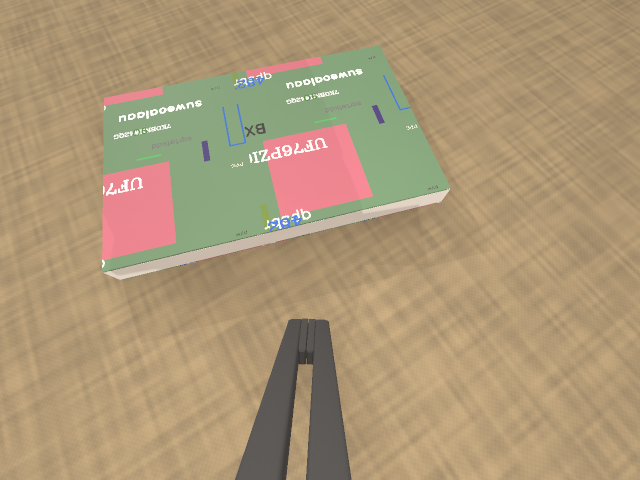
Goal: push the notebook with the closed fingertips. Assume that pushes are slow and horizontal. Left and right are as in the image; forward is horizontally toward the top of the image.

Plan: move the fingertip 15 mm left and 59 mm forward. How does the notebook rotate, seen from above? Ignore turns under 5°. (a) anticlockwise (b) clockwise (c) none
c

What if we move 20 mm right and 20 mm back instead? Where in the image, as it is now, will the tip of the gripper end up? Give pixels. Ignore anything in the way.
(365, 385)
